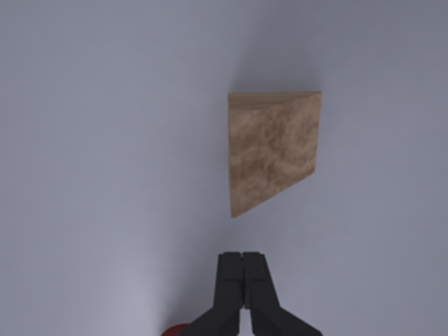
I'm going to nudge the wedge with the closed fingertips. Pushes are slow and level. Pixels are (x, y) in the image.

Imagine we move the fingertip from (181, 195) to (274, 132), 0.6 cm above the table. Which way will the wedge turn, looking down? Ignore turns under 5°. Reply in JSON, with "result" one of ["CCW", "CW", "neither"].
{"result": "CCW"}
